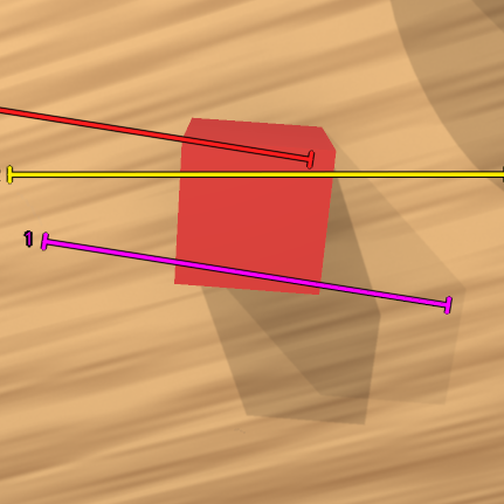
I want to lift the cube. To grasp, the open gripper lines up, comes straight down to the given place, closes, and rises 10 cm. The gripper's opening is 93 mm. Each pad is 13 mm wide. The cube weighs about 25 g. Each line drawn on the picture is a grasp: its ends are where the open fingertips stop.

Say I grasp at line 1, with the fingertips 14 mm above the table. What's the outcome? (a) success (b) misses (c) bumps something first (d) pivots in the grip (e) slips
a
